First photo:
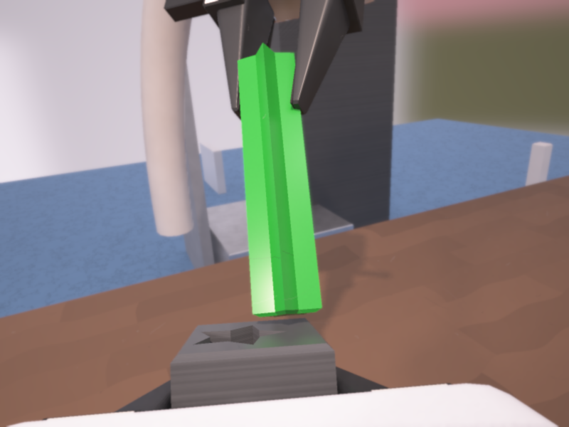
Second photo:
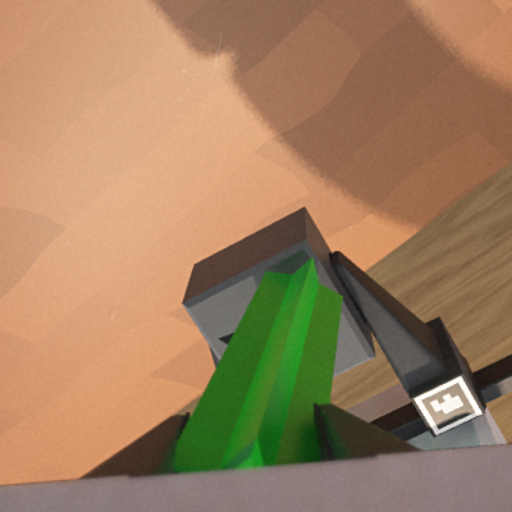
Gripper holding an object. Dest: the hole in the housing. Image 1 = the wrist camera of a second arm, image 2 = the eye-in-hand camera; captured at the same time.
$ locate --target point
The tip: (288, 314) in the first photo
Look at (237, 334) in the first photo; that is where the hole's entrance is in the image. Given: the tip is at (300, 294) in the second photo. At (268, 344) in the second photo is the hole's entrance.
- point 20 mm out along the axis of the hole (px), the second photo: (266, 388)
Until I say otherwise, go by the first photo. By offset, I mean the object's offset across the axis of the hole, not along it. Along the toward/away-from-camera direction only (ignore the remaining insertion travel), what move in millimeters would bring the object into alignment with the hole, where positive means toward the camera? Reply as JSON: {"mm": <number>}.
{"mm": 10}
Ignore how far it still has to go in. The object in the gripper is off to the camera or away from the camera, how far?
Away from the camera, 10 mm.
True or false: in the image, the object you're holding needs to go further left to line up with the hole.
True
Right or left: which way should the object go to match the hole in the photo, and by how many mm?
Left, 15 mm
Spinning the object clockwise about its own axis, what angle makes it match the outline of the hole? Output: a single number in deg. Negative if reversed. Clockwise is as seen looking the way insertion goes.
-27
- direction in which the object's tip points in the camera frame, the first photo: [0.08, 0.95, -0.29]
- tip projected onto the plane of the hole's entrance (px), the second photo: (300, 289)
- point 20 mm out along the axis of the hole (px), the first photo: (234, 263)
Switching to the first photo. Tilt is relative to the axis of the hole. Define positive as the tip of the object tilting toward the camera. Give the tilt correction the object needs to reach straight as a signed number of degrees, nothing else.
-11
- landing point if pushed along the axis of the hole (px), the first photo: (288, 324)
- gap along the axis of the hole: 3 mm
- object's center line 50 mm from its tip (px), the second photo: (276, 375)
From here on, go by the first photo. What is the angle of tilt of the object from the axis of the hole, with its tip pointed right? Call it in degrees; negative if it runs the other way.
1
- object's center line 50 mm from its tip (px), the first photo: (275, 167)
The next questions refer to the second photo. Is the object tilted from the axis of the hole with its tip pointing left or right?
right
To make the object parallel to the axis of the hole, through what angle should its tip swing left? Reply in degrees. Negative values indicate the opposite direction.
6
